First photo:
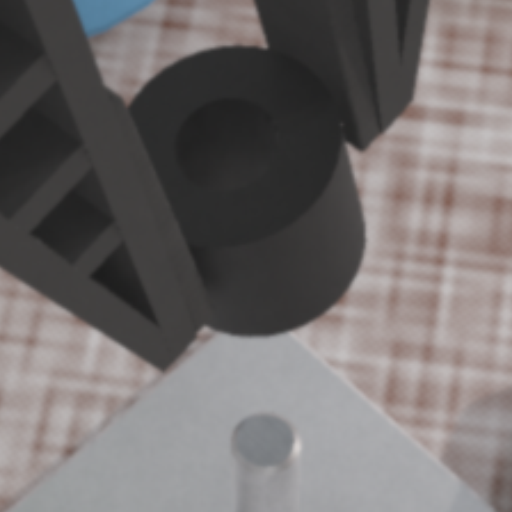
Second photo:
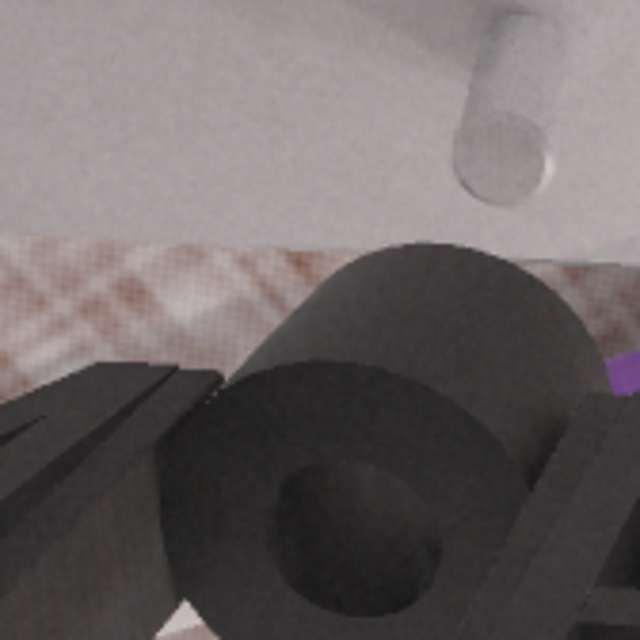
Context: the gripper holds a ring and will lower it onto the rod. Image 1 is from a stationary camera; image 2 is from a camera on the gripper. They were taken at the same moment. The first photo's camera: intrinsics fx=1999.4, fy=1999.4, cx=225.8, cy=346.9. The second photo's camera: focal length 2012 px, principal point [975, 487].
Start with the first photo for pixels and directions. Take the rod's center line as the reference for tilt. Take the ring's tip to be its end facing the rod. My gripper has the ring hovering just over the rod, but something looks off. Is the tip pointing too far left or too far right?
Too far right.

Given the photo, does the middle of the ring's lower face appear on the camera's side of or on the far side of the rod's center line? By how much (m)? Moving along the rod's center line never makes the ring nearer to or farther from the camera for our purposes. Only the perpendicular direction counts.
0.0000 m

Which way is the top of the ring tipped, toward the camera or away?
toward

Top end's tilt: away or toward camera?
toward
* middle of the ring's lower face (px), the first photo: [261, 242]
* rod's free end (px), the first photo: [265, 440]
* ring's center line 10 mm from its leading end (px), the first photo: [241, 185]
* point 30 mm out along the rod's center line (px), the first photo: [262, 287]
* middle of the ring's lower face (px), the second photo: [450, 399]
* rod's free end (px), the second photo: [502, 162]
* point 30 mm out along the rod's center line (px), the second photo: [462, 343]
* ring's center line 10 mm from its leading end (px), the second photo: [395, 478]
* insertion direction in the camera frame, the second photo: [-0.13, -0.48, 0.87]
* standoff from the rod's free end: 0.0373 m
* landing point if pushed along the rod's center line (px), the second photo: [502, 162]
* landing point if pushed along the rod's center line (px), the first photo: [265, 440]
